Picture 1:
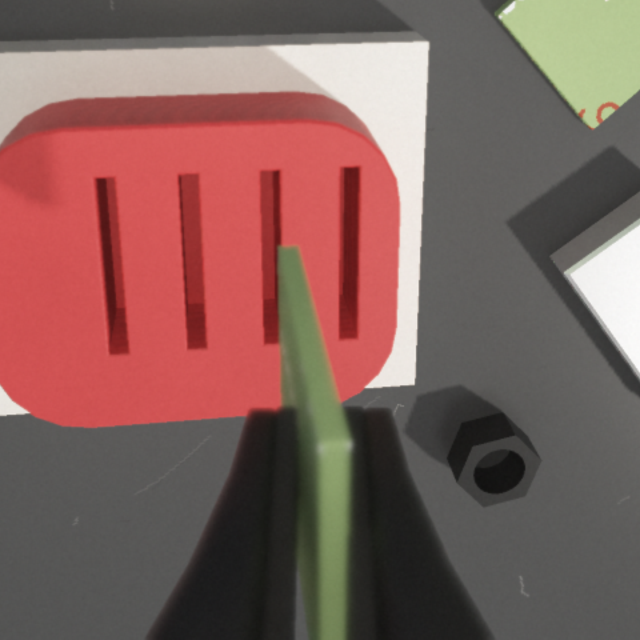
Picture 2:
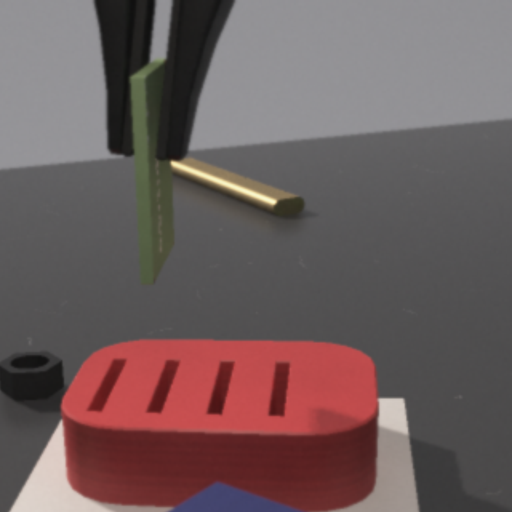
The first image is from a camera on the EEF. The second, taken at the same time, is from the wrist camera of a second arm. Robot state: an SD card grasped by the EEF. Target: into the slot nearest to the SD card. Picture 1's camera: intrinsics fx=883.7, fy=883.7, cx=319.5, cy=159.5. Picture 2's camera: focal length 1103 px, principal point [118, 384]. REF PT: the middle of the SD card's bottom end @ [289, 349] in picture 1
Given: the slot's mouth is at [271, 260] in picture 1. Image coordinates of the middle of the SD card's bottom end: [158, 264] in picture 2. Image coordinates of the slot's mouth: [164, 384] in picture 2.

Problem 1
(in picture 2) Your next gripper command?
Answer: It's lined up and straight, so slide it straight in.
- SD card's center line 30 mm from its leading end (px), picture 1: [330, 564]
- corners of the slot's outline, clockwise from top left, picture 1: [259, 170], [280, 170], [282, 343], [263, 345]
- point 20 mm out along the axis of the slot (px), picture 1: [286, 341]
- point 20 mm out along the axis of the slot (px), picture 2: [160, 274]
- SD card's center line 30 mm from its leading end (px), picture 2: [150, 79]
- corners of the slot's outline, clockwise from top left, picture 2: [167, 359], [180, 359], [161, 412], [145, 412]
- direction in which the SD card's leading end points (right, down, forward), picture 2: [0.05, 0.93, 0.38]
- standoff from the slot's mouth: 0.0218 m
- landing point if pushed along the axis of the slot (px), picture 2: [163, 384]
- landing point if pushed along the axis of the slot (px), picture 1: [272, 260]
